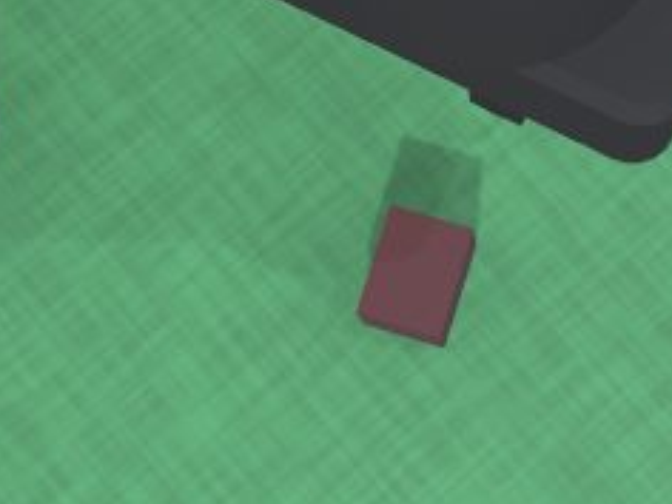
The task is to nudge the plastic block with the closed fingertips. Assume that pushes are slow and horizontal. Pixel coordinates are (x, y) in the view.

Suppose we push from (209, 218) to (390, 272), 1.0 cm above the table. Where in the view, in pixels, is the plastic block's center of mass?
(418, 277)

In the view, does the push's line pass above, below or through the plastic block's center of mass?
Through it

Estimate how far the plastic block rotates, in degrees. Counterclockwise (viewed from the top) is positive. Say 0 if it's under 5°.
0
